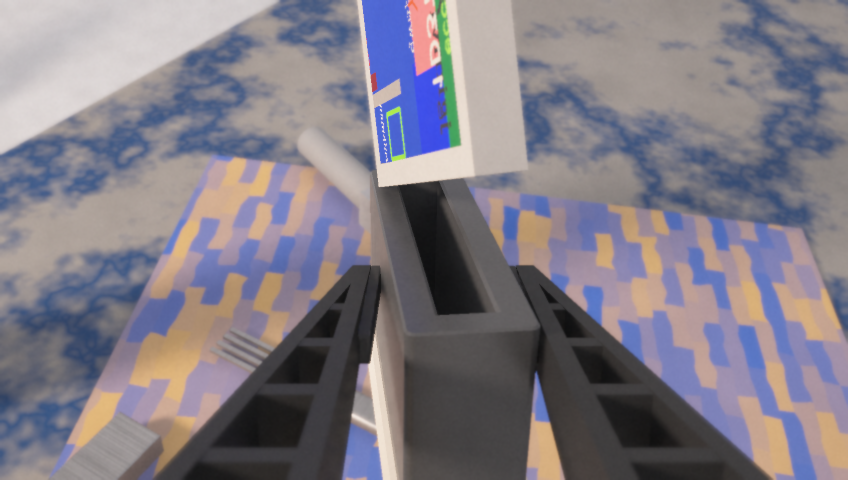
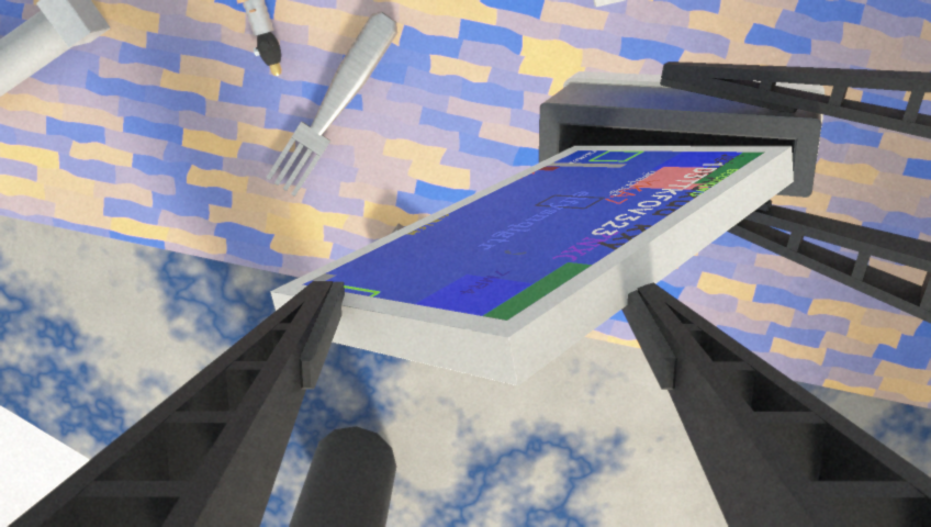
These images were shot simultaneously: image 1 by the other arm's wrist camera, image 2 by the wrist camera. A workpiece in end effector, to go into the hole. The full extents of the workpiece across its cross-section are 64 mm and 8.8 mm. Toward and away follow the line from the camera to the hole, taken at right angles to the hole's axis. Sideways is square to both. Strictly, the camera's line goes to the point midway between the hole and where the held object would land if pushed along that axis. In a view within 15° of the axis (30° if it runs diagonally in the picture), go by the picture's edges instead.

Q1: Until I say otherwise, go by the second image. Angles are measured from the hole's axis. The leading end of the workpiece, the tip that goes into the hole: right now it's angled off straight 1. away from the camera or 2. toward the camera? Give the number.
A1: 2

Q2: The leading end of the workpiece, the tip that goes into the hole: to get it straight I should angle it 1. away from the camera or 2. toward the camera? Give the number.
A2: 1

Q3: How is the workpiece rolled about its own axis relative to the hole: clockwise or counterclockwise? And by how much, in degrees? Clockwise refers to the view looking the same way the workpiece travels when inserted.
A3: 9.6° counterclockwise

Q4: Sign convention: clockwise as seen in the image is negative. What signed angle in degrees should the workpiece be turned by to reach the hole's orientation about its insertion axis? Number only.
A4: -9.6

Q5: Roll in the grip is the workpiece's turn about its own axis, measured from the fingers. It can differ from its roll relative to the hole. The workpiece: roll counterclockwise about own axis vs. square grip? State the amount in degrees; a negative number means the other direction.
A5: +13.8

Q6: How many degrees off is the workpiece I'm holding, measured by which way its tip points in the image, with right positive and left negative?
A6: 17.2°

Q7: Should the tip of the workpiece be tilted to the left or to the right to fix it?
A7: The tip should be tilted to the left.
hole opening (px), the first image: (437, 232)
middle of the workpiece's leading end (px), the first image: (439, 180)
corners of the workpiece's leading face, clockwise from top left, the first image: (378, 187), (415, 183), (528, 170), (474, 176)
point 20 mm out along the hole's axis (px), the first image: (440, 135)
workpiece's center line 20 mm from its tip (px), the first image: (427, 74)
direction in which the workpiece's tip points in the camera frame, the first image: [0.11, 0.99, 0.07]
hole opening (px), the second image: (670, 148)
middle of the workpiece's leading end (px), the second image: (675, 161)
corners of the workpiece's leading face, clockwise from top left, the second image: (575, 145), (791, 146), (793, 181), (579, 174)
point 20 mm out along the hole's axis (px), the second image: (660, 166)
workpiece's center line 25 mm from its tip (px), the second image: (626, 190)
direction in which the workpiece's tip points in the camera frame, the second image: [0.65, -0.36, 0.67]
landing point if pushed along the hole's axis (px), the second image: (680, 151)
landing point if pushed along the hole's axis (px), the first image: (437, 237)
